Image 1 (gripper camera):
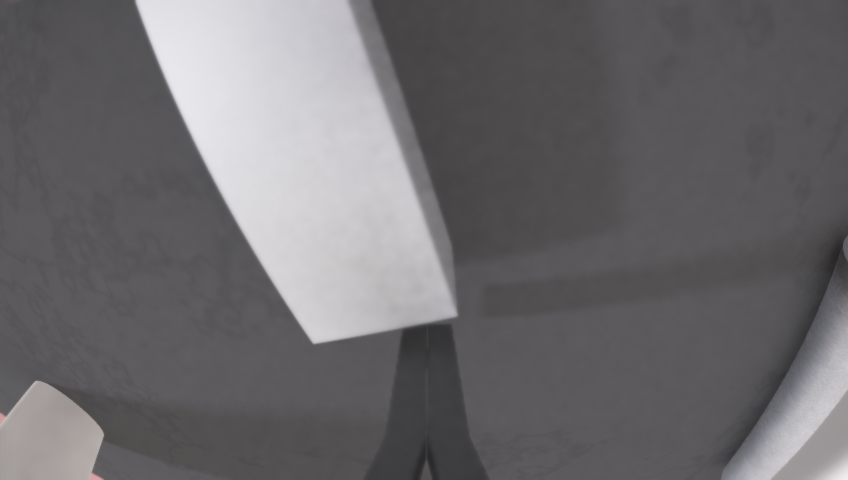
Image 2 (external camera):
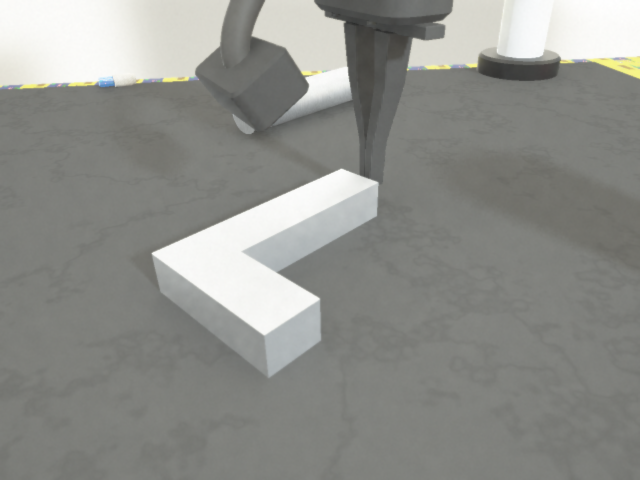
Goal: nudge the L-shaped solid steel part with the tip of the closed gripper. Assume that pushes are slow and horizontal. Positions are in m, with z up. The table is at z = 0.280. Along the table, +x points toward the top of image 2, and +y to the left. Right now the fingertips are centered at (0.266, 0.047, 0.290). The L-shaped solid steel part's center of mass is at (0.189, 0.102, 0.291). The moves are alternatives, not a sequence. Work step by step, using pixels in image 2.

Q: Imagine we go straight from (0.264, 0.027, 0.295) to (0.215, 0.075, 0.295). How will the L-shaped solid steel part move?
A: Center of mass: (273, 250)
Path: (405, 176) to (327, 215)
Looking along the push, its line passes 0.001 m left of the center of mass.
That leaves almost no lever to turn it.
Answer: It slides along with almost no turn.

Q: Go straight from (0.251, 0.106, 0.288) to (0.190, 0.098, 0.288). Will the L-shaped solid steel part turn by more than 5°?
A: Center of mass: (273, 250)
Path: (275, 198) to (281, 253)
Looking along the push, its line passes 0.004 m left of the center of mass.
The fingertip meets that side 38° from head-on, so it slides along it, and the force ends up left of the center of mass.
That turns it clockwise.
Answer: Yes.

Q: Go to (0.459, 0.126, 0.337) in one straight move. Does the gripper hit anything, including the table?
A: Path of the gripper's tip: (371, 182) to (266, 45)
Height above the table: 0.010 m to 0.057 m
Nothing is in the way.
Answer: No

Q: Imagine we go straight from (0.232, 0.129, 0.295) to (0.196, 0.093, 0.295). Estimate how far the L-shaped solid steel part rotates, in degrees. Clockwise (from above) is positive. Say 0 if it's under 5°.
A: Center of mass: (273, 250)
Path: (229, 203) to (291, 235)
Looking along the push, its line passes 0.012 m left of the center of mass.
Pushing on the left turns it clockwise.
Answer: 20

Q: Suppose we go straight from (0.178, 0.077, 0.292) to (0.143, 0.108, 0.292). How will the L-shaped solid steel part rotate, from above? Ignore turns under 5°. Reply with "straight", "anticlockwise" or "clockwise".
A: Center of mass: (273, 250)
Path: (323, 258) to (248, 307)
Looking along the push, its line passes 0.025 m left of the center of mass.
Pushing on the left turns it clockwise.
Answer: clockwise

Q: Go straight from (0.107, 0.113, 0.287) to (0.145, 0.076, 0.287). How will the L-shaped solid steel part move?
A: Center of mass: (273, 250)
Path: (224, 384) to (326, 314)
Looking along the push, its line passes 0.049 m right of the center of mass.
Pushing on the right turns it counterclockwise.
Answer: It slides, and turns counterclockwise by about 25° (seen from above).
